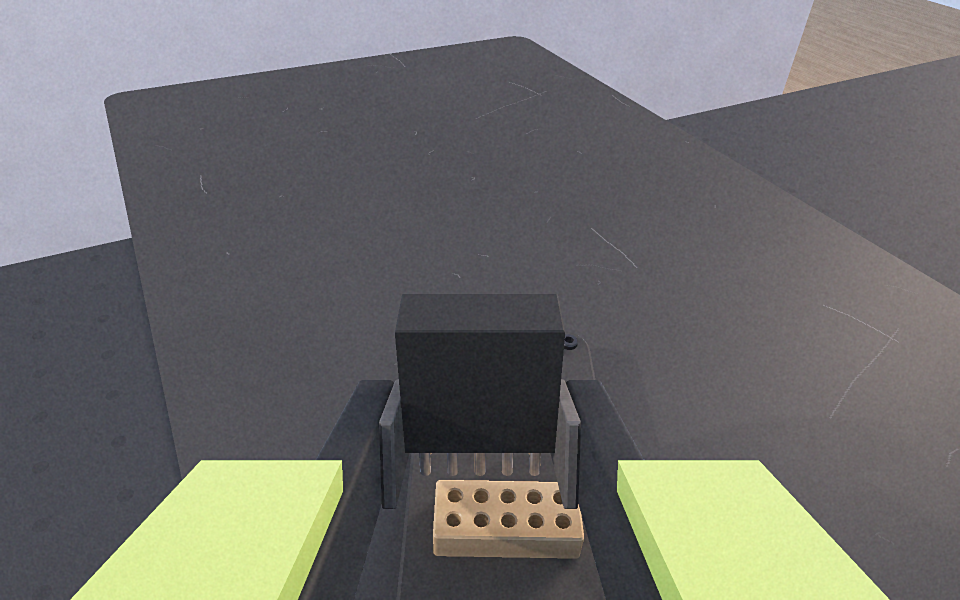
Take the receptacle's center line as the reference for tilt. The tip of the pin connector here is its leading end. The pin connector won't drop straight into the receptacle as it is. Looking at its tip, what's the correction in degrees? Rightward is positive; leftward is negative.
-2.4°

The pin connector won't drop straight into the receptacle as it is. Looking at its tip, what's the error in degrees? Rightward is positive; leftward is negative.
+2.4°

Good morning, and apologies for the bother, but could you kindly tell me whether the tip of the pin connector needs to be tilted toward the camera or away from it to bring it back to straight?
Away

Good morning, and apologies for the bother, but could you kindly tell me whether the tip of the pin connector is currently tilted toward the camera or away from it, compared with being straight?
Toward

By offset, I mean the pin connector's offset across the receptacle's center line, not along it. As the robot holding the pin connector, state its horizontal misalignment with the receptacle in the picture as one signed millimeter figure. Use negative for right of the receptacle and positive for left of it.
+6.0 mm

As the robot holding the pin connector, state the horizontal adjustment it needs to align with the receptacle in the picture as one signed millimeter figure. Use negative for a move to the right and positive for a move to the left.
-6.0 mm

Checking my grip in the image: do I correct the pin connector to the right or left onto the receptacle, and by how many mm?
Right, 6.0 mm

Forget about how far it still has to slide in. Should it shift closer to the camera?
Yes

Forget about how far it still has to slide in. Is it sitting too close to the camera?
No
